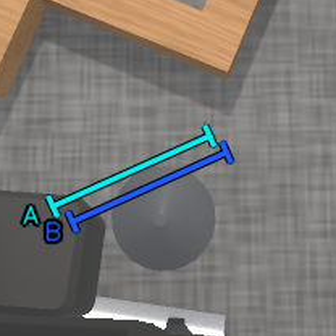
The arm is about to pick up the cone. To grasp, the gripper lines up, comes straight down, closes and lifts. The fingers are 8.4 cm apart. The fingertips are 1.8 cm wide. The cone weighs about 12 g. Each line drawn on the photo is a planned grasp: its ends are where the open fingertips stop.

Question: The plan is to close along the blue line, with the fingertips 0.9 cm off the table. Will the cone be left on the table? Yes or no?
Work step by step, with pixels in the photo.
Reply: Open fingertips: [72, 221] and [226, 152]
Way in: clear.
The fingers overlap it by 0.3 cm from their tips.
They meet a corner or a slope.
That's too steep for friction to hold.
Answer: Yes
